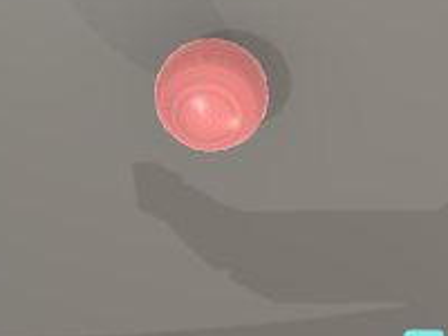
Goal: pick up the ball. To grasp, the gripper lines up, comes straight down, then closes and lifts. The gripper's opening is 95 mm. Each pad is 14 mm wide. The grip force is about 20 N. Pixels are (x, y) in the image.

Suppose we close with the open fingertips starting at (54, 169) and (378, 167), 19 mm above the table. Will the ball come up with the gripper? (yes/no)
no
